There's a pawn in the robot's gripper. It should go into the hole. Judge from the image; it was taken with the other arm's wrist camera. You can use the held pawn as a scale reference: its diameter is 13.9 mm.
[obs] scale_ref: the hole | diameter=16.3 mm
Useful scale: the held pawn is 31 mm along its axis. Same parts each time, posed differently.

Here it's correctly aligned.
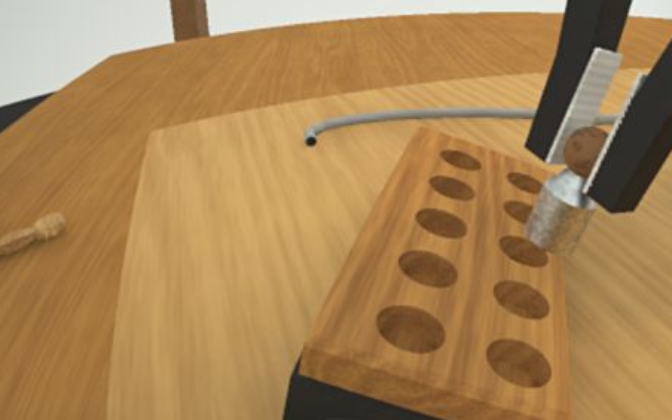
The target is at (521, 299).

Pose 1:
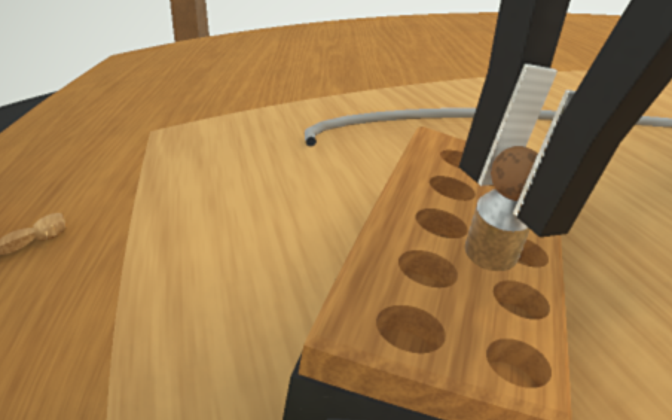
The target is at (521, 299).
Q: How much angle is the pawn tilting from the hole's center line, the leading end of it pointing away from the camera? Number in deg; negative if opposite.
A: 13
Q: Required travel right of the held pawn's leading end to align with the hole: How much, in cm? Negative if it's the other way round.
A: 1.2
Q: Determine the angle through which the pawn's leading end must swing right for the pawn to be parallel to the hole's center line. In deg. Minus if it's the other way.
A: -2
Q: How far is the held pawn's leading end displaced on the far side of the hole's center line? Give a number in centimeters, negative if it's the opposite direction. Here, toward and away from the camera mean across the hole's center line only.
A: -0.4

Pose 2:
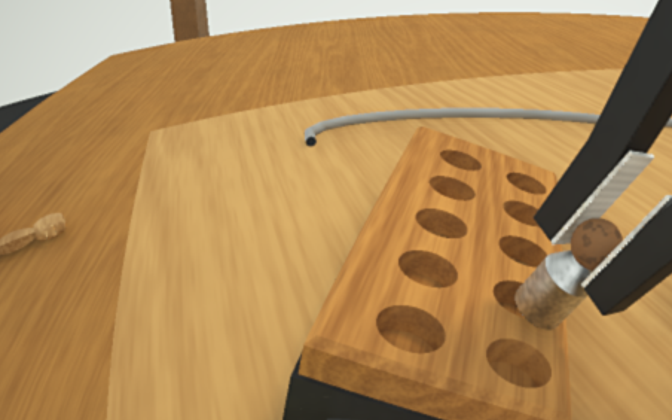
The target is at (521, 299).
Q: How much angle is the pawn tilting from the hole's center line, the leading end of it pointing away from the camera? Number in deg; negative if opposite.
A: 4
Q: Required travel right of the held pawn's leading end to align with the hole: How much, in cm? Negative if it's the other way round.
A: -0.5
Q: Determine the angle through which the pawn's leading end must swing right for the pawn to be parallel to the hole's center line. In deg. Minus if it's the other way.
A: 14
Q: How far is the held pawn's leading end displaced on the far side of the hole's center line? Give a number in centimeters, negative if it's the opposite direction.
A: -0.6

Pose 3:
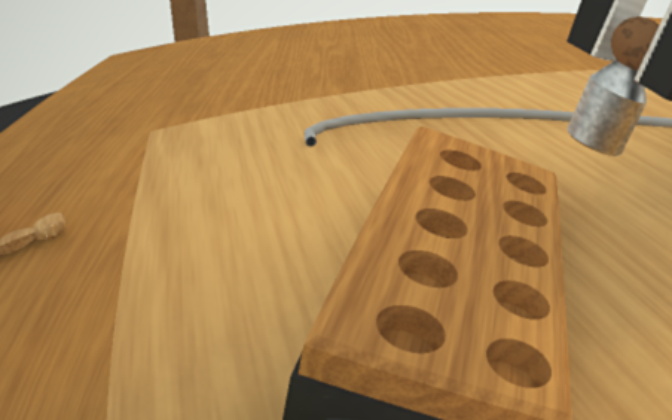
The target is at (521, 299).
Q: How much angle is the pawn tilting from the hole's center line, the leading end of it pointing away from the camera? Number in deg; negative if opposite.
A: 0
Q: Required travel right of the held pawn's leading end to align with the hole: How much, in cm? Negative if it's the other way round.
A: 0.0
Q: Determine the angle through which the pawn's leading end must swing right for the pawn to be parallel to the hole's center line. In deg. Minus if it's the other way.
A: 0
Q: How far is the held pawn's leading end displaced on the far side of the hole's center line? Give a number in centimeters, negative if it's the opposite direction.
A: -0.1

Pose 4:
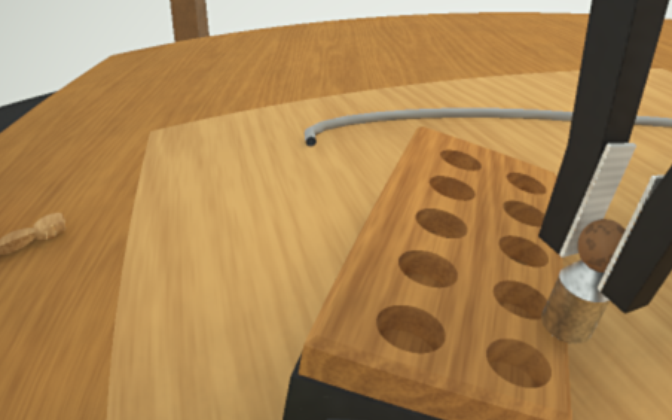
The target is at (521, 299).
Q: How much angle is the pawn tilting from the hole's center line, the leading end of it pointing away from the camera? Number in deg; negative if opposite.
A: 3
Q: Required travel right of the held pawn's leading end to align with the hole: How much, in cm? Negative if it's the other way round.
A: -1.3
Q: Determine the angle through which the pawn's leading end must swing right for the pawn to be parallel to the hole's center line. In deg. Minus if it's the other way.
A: -2
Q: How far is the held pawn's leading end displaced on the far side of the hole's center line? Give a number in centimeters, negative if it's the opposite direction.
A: -0.7

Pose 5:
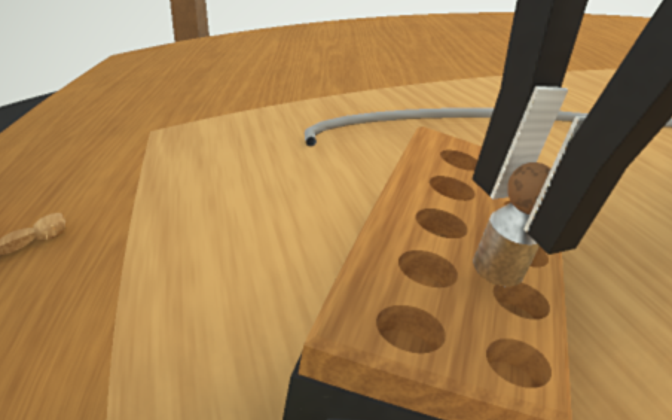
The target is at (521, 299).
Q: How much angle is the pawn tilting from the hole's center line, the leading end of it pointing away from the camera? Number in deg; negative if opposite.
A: 5
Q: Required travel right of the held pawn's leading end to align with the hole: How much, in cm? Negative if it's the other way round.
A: 0.9
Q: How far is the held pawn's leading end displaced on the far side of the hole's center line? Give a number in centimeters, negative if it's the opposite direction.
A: -0.3

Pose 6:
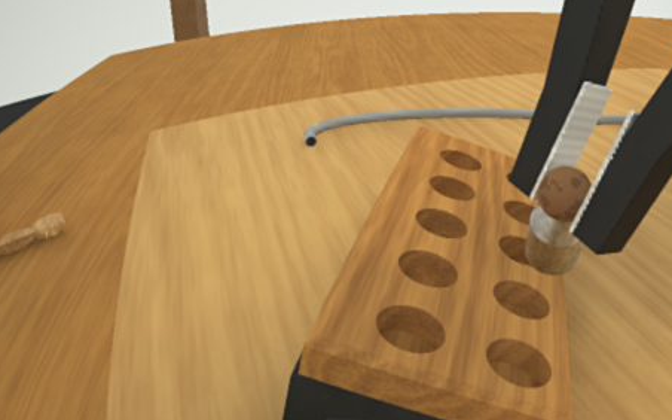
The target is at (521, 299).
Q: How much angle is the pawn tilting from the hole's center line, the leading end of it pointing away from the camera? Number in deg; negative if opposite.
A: 31
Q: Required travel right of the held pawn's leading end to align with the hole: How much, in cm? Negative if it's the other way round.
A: -0.2
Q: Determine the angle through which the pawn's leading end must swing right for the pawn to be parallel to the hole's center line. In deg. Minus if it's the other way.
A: -7
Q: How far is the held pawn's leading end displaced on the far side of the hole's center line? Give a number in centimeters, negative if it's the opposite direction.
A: 0.3
